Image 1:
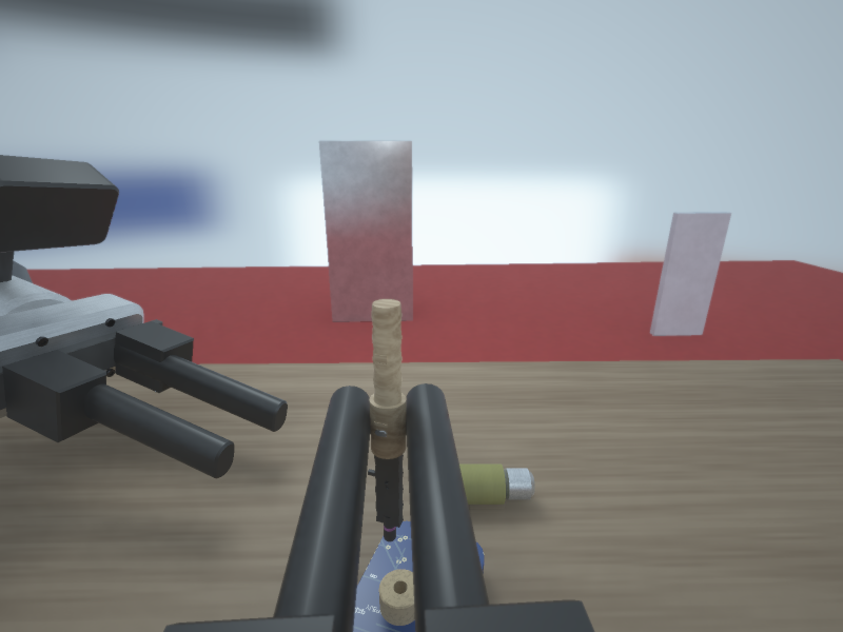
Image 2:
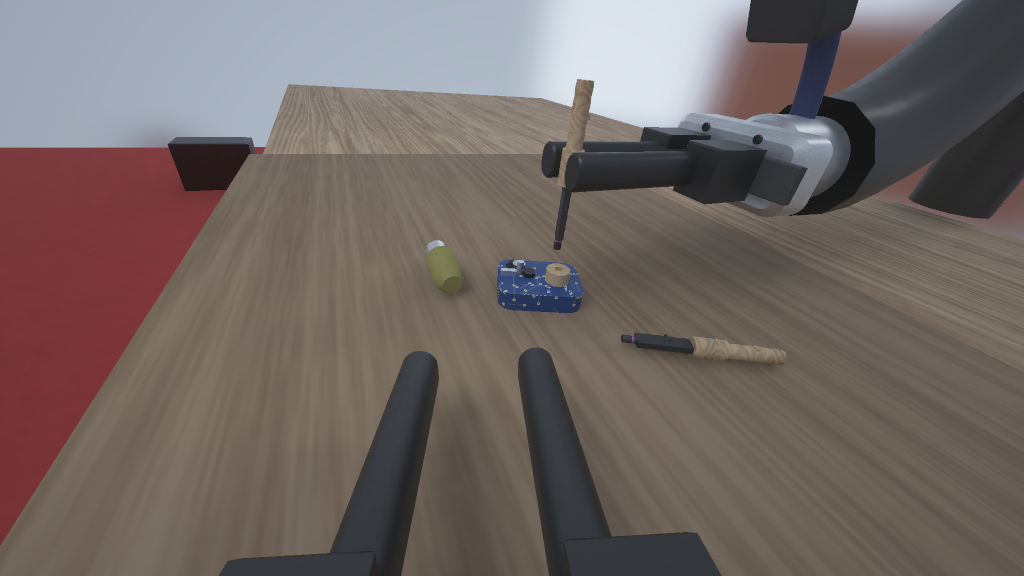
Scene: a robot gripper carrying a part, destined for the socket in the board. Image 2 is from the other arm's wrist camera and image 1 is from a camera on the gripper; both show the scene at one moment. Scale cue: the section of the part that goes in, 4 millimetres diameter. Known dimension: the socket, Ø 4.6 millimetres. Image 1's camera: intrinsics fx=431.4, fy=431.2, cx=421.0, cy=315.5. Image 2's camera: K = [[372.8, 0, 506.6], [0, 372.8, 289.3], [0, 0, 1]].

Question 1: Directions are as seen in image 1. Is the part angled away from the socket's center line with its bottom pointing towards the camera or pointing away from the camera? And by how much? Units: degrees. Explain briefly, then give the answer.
Bottom at (389, 537)
50 mm back along its center line: (387, 403)
If it were straight, that would be at (385, 403)
The difference has a component of 0.0 px away from the camera
At about 1.86 px/mm, that's 0.0 / 1.86 = 0.0 mm
Its top leans asin(0.0 / 50) = 0° that way
Answer: 0 degrees

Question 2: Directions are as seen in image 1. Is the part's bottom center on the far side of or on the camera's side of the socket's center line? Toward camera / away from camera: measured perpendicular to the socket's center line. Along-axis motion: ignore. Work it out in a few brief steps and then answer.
Image 1: bottom at (389, 537), socket at (400, 587)
Image 2: bottom at (556, 248), socket at (558, 268)
Let g be the gap along the axis, d the offset away from image 1's camera, and s the offset to the right in image 1
s ≈ -2.9 mm
In image 1 it looks 14.1 mm out along the axis: 0.61 g + 0.79 d + 0.01 s = 14.1
In image 2 it looks 10.7 mm out along the axis: 0.88 g - 0.29 d + 0.38 s = 10.7
Solving: g = 15.4 mm, d = 6.0 mm
Answer: Far side

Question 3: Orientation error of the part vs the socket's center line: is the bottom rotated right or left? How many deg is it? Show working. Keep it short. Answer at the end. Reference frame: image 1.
Bottom at (389, 537)
50 mm back along its center line: (387, 403)
If it were straight, that would be at (385, 403)
The difference has a component of 2.4 px right
At about 3.5 px/mm, that's 2.4 / 3.5 = 0.7 mm
Its top leans asin(0.7 / 50) = 1° that way, so its bottom points left
Answer: 1 degree left
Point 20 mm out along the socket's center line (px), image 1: (399, 540)
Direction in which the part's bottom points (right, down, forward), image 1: [-0.01, 0.94, 0.34]
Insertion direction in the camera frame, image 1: [0.00, 0.94, 0.34]
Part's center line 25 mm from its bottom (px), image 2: (564, 204)
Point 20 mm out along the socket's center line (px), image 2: (564, 237)
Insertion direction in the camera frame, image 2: [-0.09, 0.84, 0.54]
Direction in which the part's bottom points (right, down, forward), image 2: [-0.08, 0.85, 0.53]
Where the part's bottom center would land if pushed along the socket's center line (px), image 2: (552, 272)
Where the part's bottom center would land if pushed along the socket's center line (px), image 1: (391, 571)

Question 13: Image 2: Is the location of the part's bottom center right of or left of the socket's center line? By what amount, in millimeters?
3.0 mm left

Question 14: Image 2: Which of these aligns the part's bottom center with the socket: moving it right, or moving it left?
Right

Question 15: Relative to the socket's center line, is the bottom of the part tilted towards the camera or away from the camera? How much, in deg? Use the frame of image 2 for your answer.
1 degree towards
